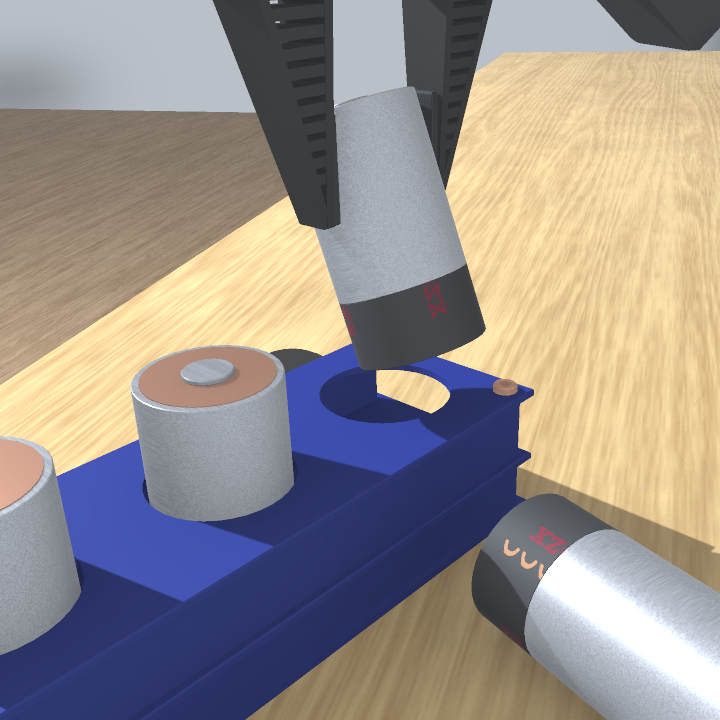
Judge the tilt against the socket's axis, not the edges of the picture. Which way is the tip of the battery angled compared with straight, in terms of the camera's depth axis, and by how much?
Toward the camera, 13.3°

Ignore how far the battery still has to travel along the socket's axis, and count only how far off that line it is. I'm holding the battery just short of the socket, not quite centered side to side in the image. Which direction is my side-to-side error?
Rightward.

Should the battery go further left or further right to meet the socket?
left

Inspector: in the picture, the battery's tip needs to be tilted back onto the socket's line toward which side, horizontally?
Left

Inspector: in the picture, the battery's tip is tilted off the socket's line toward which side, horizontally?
Right

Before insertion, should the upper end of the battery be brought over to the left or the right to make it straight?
right

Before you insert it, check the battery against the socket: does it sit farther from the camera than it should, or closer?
Closer
